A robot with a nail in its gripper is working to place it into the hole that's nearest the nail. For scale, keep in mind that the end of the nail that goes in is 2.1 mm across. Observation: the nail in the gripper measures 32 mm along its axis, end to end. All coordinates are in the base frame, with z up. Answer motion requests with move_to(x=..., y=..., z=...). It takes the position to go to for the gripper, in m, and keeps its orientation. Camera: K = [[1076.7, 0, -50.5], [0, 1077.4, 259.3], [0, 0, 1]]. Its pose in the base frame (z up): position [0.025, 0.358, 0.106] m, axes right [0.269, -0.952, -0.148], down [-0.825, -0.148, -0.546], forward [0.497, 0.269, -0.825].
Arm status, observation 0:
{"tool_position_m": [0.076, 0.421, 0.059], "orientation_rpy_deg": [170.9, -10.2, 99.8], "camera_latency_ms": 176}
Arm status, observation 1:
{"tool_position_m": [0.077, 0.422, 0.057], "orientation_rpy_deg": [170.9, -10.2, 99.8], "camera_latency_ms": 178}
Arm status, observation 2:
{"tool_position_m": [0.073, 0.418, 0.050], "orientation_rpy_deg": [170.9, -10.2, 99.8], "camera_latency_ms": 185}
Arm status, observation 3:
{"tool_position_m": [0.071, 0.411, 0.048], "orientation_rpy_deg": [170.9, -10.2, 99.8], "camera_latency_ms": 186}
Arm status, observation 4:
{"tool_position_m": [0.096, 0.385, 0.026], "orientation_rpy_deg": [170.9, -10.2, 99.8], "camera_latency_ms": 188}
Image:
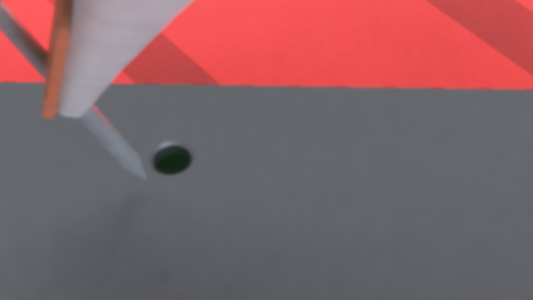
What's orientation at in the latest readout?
[170.9, -10.2, 99.8]
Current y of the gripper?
0.385 m
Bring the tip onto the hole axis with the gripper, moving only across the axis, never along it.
move_to(x=0.101, y=0.383, z=0.026)
